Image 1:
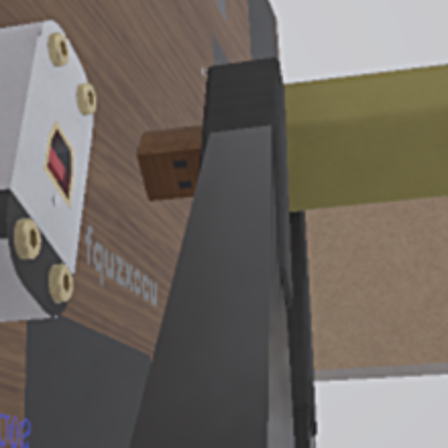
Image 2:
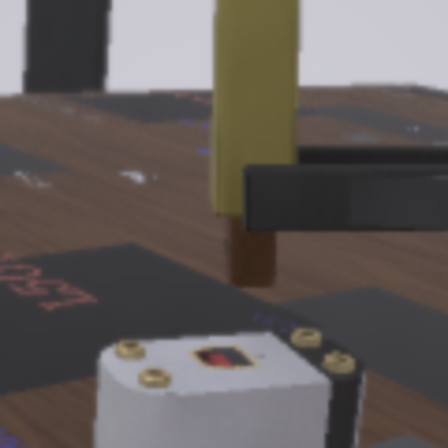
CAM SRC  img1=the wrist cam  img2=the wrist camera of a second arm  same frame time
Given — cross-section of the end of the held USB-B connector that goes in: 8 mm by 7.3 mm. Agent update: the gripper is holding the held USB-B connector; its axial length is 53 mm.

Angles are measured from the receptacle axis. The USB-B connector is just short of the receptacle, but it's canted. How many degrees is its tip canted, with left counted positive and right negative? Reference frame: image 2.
-4°

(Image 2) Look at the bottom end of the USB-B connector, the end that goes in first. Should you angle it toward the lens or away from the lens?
away

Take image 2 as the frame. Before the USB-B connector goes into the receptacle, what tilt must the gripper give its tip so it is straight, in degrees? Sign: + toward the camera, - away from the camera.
-3°

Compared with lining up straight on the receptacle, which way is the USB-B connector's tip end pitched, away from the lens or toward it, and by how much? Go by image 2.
Toward the lens, 3°

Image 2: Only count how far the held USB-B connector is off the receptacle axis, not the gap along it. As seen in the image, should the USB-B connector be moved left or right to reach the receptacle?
Left

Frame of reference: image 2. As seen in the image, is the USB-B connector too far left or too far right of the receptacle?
Too far right

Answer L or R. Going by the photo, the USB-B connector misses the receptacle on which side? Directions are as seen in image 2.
R
